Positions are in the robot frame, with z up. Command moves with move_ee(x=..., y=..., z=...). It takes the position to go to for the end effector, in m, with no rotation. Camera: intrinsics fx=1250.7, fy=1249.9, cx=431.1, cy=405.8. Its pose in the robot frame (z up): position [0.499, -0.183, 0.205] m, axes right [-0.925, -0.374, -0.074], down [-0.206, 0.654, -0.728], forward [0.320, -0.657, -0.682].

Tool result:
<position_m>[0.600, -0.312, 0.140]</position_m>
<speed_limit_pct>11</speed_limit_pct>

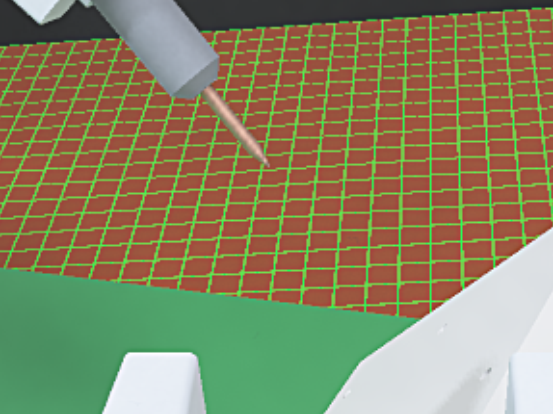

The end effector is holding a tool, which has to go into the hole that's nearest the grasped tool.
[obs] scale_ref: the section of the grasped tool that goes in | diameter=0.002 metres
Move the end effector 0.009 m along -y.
move_ee(x=0.600, y=-0.321, z=0.140)
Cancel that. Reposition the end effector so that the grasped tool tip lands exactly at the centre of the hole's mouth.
move_ee(x=0.570, y=-0.313, z=0.109)
